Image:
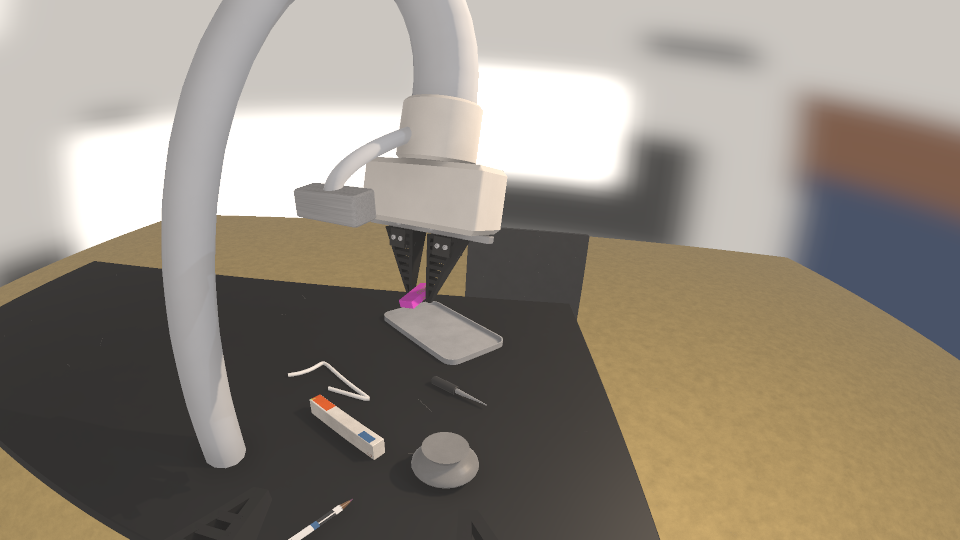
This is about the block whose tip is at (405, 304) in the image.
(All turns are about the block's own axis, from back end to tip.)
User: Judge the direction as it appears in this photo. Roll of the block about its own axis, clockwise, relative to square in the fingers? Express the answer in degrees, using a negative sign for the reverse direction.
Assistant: -10
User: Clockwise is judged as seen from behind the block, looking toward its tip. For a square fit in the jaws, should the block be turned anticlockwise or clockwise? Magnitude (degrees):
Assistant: 10° anticlockwise
